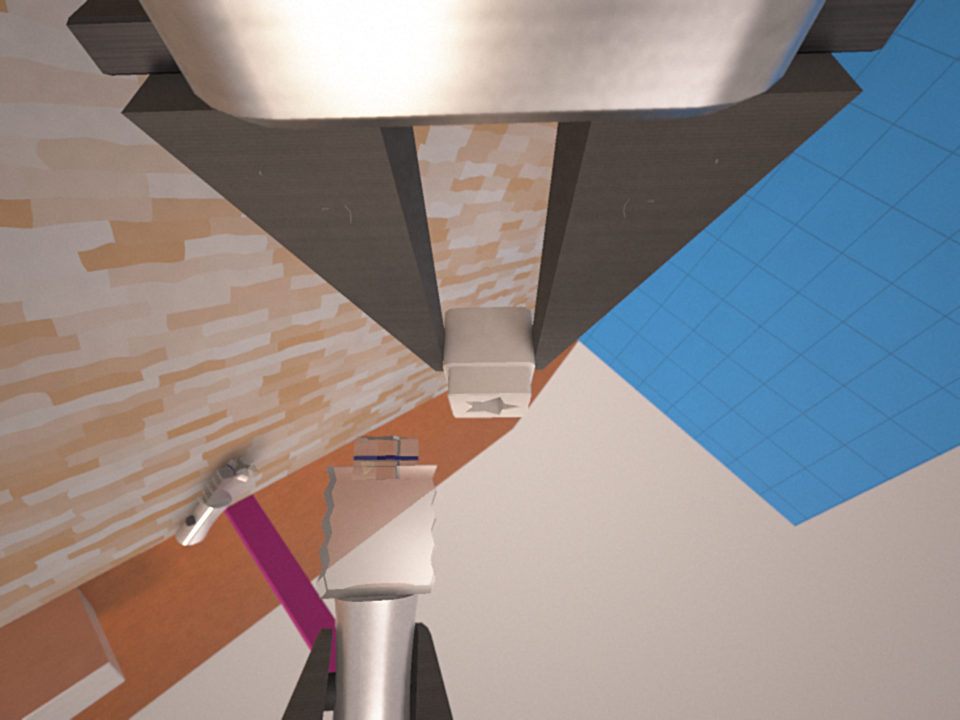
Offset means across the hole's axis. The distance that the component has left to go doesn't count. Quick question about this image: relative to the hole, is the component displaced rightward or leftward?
It's displaced leftward.

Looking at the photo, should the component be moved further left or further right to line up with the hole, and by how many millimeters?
Further right, 27.5 mm

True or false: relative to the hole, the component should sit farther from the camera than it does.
True

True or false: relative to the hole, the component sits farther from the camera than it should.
False

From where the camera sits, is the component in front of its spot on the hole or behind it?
in front

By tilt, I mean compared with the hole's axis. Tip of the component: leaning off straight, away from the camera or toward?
Toward

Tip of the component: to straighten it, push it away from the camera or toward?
Away

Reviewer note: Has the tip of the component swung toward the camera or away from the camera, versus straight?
The tip has swung 8° toward the camera.
